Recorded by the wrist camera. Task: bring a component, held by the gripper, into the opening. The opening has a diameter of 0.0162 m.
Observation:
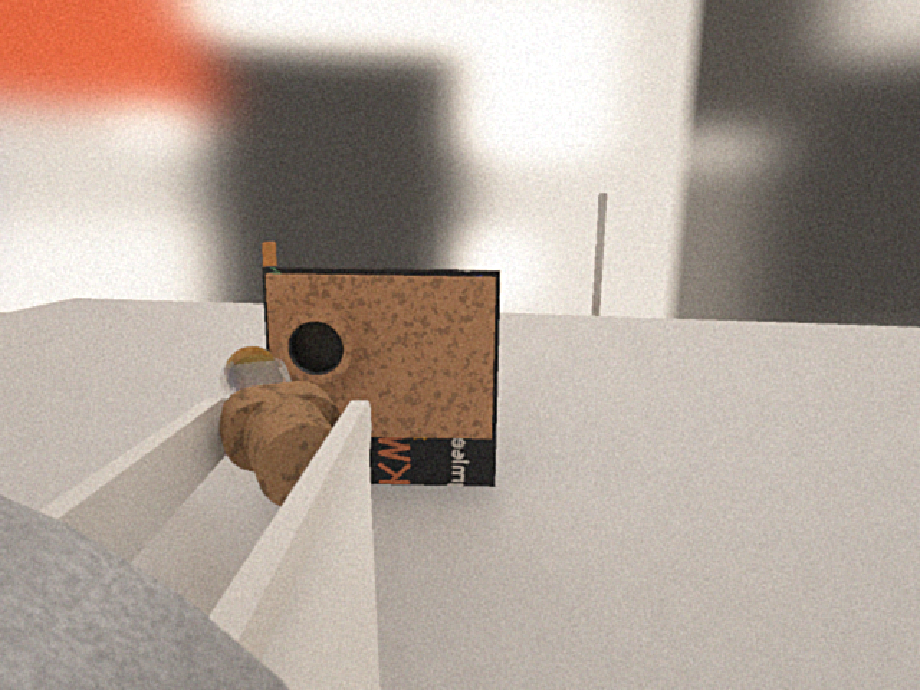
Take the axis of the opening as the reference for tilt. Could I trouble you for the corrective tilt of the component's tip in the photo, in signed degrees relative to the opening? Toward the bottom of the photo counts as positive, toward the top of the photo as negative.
+3.0°
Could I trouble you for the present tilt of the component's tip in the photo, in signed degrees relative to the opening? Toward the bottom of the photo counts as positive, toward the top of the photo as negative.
-3.0°
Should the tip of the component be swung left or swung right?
It should be swung right.
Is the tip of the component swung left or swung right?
It's swung left.
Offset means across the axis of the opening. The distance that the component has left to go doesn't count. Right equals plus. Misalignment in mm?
-14.1 mm
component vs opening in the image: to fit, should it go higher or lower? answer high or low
high
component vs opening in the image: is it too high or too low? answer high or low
low
